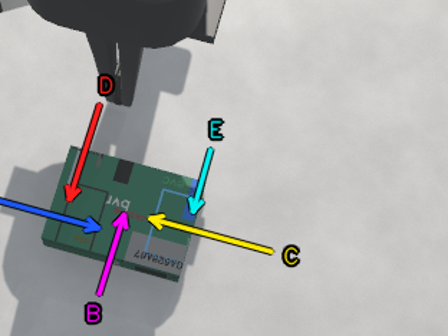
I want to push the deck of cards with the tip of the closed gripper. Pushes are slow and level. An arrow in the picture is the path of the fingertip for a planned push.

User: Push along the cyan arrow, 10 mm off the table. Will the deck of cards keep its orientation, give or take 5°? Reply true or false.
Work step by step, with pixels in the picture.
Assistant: The push goes from (210, 149) to (193, 211).
In the picture, it goes mostly down.
The center of mass is at (124, 214).
The push's line passes right of the center of mass.
Pushing down, right of the center of mass, turns it clockwise.
Answer: false
